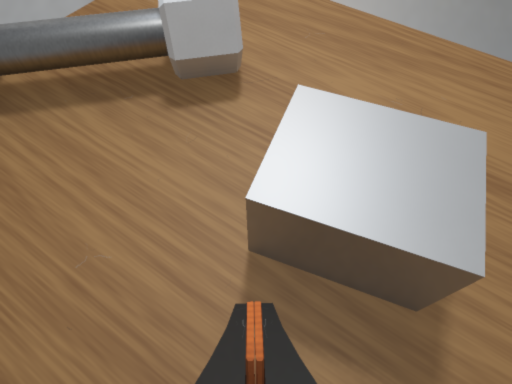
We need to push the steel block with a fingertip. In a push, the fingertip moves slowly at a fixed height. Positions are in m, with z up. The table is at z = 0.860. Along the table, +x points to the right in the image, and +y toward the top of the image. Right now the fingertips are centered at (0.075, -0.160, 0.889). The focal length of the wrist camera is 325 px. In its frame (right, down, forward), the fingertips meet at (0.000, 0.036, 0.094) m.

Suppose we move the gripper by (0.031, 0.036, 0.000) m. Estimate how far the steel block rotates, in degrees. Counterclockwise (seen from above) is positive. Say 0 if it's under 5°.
0
